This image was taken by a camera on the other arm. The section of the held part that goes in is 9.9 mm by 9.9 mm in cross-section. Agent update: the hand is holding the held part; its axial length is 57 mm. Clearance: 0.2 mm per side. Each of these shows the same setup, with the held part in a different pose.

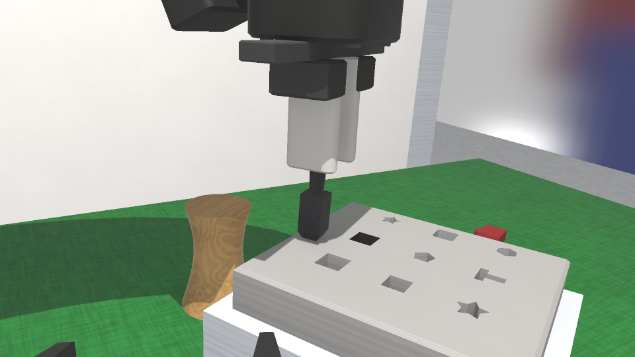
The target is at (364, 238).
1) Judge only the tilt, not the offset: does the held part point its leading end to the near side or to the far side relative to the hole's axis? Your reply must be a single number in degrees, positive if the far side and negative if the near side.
+1
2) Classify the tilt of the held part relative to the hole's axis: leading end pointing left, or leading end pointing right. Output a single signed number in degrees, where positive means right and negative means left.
-1
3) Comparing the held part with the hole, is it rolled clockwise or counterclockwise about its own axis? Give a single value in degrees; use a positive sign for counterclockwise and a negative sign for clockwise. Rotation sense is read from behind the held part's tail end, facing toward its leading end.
+7
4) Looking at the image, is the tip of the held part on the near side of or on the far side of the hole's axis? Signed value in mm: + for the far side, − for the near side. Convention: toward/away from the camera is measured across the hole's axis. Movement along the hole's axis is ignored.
-6.0
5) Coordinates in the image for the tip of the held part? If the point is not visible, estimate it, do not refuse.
(312, 236)
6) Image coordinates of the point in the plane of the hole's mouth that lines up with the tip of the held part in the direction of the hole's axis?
(312, 239)

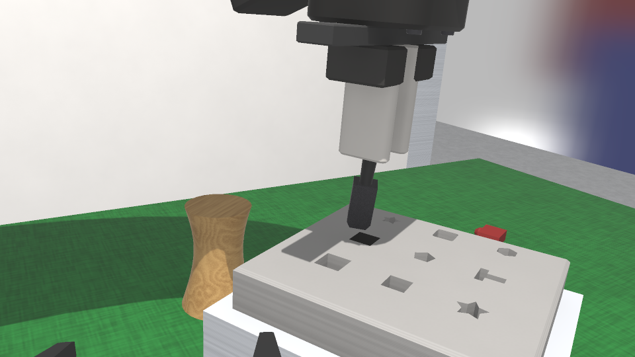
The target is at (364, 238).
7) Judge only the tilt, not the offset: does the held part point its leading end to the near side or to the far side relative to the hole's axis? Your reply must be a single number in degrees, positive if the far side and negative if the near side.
+3
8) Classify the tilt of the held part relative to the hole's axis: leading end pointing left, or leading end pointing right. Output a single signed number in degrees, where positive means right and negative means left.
-5
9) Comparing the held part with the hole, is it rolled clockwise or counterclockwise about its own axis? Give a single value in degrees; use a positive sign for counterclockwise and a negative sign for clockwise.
+27
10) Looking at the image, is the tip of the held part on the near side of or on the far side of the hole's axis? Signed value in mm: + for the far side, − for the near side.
-5.0
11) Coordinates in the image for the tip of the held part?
(357, 225)
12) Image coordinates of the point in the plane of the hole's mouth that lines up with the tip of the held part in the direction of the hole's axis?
(355, 242)

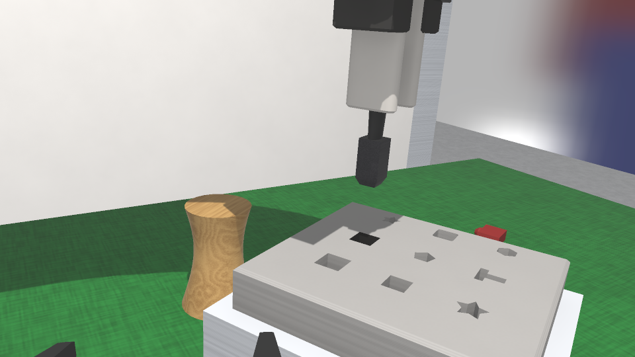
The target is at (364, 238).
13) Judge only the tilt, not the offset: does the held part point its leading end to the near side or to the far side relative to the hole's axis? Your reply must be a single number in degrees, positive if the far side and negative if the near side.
0
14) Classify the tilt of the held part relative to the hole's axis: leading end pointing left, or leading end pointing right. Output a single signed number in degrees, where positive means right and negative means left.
0
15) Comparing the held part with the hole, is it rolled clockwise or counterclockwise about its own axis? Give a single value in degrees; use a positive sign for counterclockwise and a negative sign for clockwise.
0
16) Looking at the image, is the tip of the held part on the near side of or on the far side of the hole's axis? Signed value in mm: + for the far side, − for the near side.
0.0
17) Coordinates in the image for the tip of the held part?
(370, 184)
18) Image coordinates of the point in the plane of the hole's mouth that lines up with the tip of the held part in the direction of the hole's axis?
(364, 238)

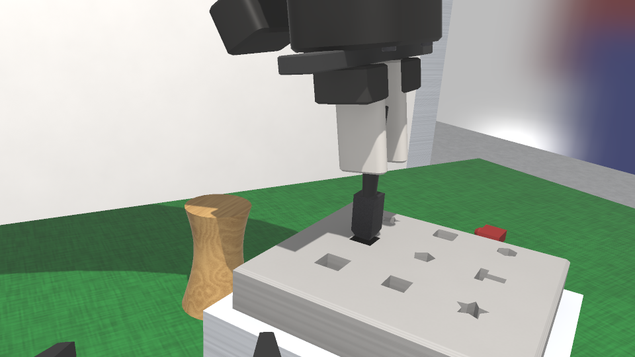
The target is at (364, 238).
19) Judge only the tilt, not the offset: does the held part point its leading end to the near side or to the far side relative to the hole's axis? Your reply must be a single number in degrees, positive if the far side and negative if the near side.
+3
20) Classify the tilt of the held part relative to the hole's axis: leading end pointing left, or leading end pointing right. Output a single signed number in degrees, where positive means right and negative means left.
+1
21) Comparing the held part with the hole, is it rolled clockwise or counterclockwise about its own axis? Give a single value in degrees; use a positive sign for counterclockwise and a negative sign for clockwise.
-2
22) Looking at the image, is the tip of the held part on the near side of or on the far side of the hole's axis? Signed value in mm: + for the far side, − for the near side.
+2.7
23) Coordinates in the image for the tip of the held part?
(365, 235)
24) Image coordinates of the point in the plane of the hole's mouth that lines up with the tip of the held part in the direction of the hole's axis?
(365, 236)

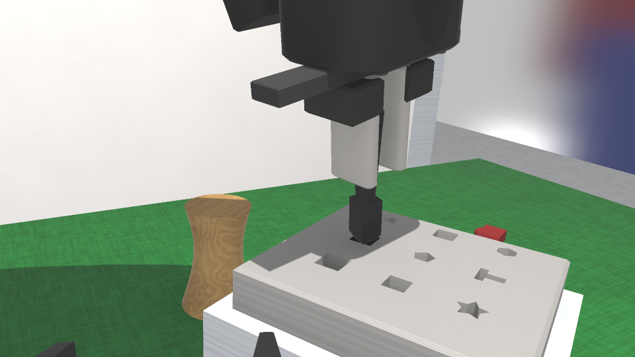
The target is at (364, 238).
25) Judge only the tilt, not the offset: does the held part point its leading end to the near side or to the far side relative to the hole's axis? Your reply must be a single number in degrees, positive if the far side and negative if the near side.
+11
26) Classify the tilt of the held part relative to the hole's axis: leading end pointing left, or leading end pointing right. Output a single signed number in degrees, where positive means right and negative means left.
+4
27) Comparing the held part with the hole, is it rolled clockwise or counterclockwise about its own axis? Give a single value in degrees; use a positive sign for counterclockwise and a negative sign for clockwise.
-28
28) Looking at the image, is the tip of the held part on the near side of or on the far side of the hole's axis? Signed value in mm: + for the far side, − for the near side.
-1.9
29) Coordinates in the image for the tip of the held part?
(364, 238)
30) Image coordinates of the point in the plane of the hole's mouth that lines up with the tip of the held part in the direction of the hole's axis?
(364, 240)
